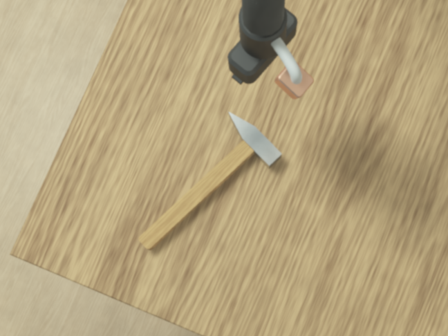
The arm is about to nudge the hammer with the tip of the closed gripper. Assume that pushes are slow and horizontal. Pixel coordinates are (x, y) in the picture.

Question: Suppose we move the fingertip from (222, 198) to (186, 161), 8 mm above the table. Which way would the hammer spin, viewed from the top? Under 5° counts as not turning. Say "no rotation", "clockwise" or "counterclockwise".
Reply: clockwise
